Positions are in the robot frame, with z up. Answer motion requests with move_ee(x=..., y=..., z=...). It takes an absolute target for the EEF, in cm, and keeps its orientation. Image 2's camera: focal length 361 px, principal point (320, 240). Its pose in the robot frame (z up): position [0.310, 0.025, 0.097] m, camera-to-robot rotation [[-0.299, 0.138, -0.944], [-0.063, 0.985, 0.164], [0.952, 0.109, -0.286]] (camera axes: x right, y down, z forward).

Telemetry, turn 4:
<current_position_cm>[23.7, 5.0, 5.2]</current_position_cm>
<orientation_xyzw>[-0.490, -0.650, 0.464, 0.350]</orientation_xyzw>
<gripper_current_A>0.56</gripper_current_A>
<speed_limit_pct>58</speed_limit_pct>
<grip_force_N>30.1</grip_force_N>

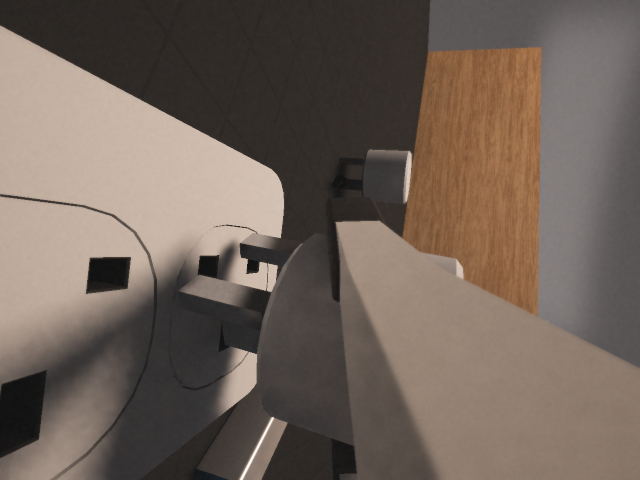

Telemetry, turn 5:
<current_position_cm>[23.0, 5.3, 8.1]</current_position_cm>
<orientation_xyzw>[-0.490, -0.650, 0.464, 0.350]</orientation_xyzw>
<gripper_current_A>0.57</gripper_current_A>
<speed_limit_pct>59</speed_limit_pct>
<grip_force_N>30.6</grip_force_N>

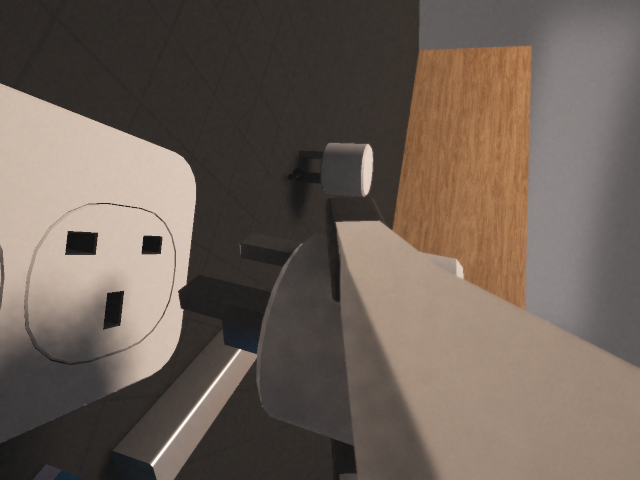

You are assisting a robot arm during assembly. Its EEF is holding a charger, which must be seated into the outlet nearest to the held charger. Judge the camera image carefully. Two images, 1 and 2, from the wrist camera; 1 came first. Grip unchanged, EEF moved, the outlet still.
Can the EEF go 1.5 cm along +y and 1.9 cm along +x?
move_ee(x=24.9, y=6.8, z=8.1)

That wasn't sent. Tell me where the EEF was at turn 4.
[23.7, 5.0, 5.2]

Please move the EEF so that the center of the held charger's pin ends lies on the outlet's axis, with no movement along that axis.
move_ee(x=23.0, y=5.3, z=8.1)
